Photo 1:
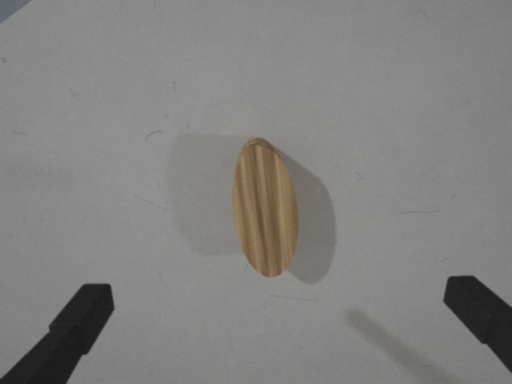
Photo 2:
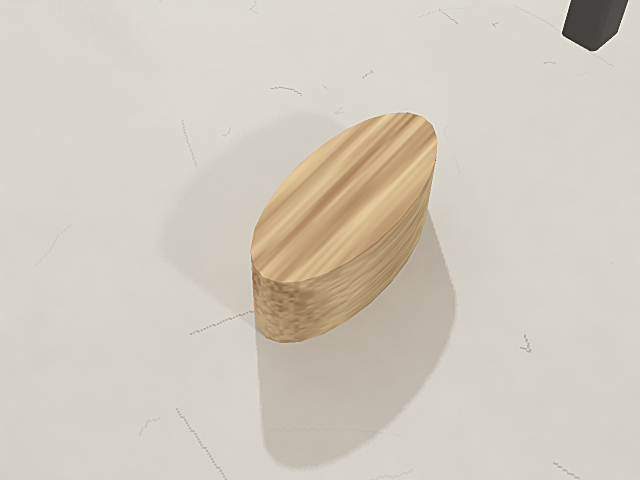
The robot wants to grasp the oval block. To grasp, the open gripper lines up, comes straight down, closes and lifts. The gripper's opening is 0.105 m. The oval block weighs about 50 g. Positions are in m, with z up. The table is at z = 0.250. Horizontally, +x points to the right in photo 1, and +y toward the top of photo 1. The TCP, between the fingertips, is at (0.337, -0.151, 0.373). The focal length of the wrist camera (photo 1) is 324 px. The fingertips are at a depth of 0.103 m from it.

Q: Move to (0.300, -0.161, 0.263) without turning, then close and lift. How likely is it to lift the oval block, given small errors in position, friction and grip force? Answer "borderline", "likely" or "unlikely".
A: unlikely

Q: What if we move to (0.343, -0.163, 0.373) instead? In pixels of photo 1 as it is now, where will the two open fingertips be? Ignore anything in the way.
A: (135, 328) and (453, 320)

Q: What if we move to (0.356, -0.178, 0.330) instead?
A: (198, 289) and (420, 284)
